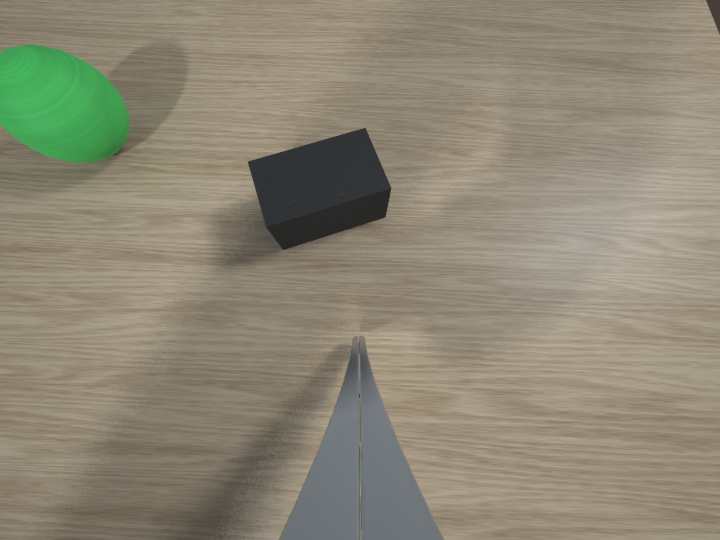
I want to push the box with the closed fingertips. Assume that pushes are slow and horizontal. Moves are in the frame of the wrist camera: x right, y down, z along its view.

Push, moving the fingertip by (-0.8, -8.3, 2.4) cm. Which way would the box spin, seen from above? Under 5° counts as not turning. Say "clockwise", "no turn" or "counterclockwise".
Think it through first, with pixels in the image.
The push goes from (358, 339) to (345, 196).
In the image, it goes mostly up.
The center of mass is at (322, 191). Projected to the push's height, it's at (324, 200).
The push's line passes right of the center of mass.
Pushing up, right of the center of mass, turns it counterclockwise.
Answer: counterclockwise

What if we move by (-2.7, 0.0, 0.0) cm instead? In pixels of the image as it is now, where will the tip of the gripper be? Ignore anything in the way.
(307, 338)

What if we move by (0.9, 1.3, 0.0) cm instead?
(376, 363)

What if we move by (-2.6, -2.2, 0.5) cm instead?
(311, 297)

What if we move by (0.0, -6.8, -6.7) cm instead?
(358, 167)
